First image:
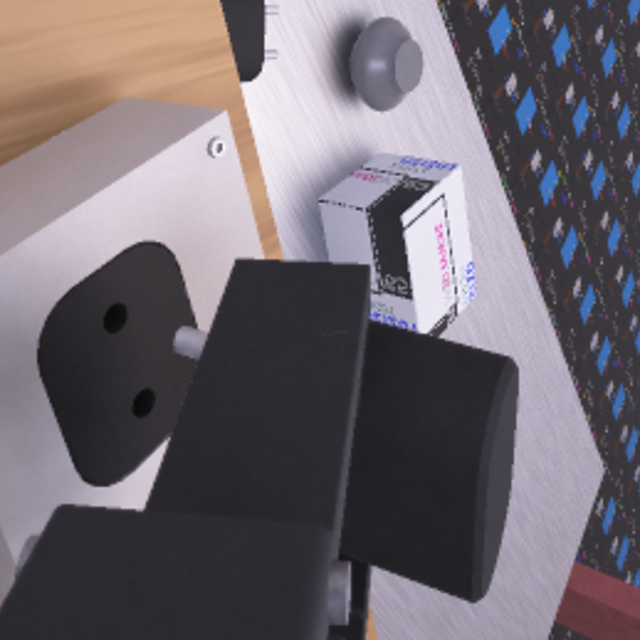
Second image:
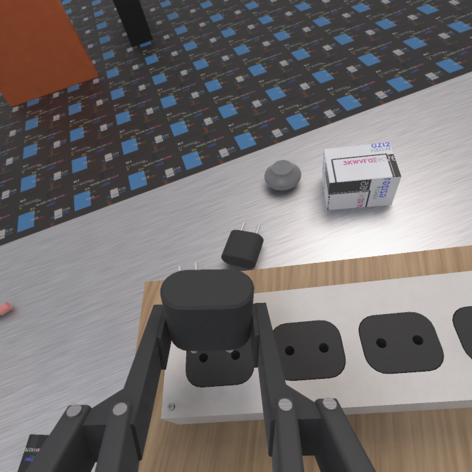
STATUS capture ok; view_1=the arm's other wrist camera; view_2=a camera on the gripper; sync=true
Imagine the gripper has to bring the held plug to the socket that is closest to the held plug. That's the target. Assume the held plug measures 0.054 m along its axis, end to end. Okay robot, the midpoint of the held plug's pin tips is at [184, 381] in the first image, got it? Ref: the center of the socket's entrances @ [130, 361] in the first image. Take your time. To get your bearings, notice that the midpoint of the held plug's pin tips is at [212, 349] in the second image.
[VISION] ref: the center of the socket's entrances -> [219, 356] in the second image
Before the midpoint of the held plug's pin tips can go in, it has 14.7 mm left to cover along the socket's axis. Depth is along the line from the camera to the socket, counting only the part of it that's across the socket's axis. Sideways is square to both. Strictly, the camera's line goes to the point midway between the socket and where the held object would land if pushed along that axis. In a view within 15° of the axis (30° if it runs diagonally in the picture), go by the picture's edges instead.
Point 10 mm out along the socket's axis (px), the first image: [167, 376]
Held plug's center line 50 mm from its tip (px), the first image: [472, 473]
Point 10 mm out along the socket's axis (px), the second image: [215, 351]
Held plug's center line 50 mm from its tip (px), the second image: [207, 292]
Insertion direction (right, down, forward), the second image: [0.17, 0.55, 0.82]
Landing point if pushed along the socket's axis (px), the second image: [217, 356]
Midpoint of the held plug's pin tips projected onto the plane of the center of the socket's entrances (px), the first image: [127, 358]
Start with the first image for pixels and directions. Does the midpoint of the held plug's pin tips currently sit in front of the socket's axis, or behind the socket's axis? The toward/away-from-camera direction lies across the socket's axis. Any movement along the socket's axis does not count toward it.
In front
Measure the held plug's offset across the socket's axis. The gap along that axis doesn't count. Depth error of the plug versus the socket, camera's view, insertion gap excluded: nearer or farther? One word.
nearer
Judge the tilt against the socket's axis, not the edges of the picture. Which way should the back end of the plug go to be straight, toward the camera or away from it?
Toward the camera, by 16°.
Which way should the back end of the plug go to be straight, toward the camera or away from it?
Toward the camera, by 16°.
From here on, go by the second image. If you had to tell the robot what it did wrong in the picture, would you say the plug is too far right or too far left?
I'd say it's too far left.
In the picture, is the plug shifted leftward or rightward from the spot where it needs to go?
It's shifted leftward.
